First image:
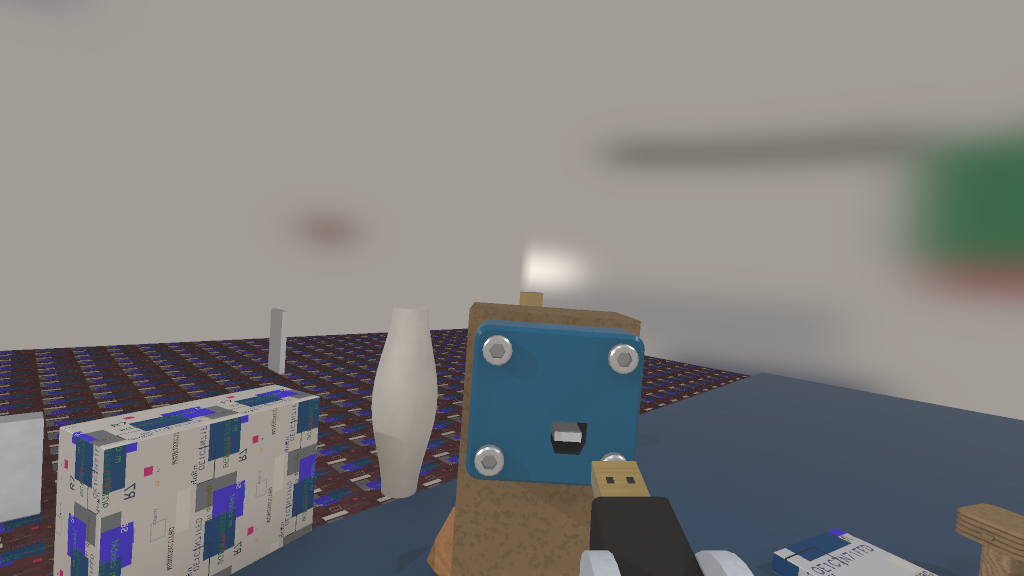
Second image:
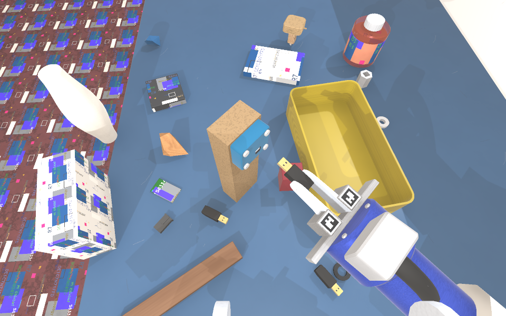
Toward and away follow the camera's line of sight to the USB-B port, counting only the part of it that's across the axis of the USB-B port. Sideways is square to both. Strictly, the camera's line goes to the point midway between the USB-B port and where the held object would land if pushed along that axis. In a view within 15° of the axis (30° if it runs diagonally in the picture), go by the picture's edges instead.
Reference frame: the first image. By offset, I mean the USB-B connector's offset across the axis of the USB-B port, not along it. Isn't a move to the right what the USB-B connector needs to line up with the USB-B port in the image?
No
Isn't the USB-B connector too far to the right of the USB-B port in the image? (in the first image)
Yes
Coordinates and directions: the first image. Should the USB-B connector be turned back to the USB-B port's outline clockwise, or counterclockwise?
clockwise
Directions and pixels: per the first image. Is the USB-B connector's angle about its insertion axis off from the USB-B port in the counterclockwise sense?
Yes.
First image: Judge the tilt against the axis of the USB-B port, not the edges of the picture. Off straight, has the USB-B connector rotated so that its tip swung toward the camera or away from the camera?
Toward the camera
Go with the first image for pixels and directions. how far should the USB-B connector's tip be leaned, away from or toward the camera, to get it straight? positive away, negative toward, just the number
+10°
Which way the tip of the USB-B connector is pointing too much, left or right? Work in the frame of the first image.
It points too much to the right.
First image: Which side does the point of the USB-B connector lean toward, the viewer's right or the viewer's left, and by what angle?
The viewer's right, 7°
